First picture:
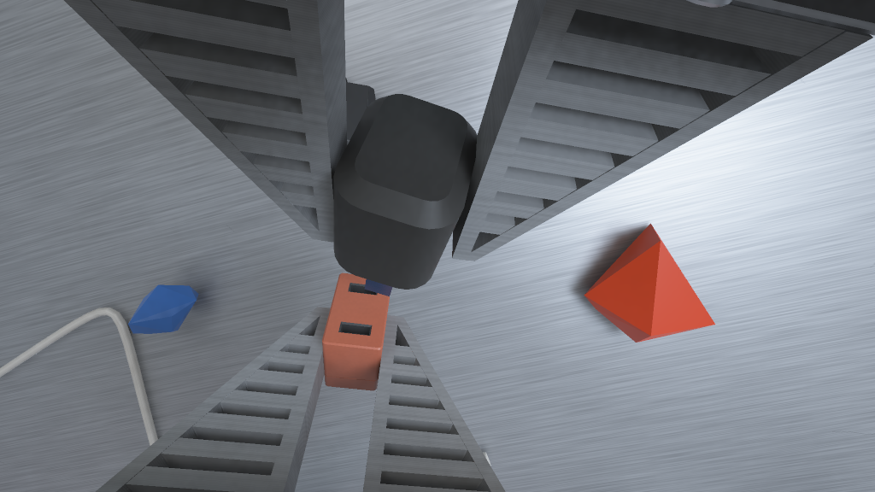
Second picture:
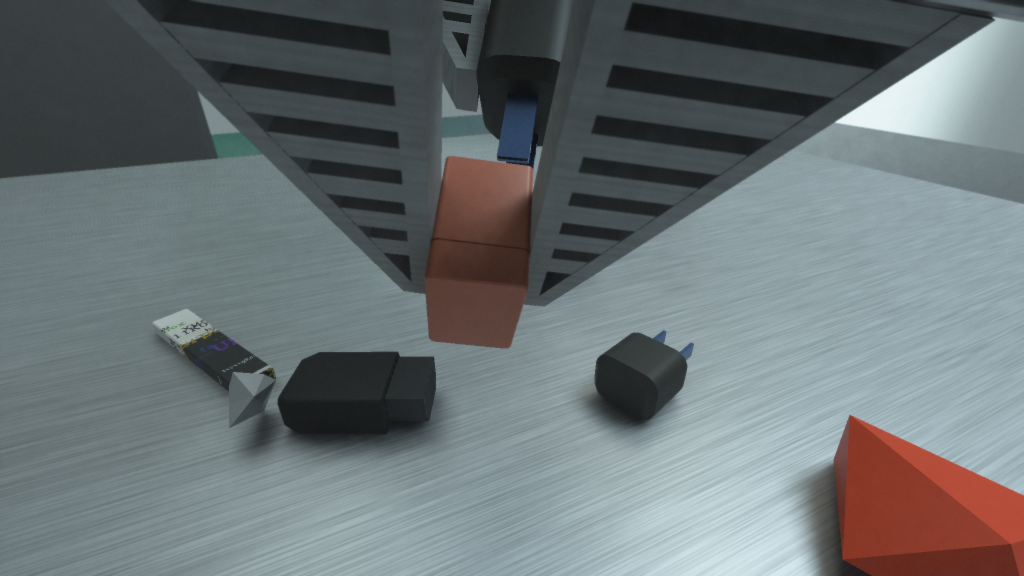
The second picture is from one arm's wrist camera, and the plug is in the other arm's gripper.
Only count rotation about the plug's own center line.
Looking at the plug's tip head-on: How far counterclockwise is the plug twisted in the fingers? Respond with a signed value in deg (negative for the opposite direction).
9

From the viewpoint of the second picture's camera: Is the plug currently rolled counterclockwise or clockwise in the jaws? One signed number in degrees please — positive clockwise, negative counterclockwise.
-9

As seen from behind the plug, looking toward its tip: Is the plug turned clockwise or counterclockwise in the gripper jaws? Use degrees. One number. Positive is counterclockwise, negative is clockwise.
-9
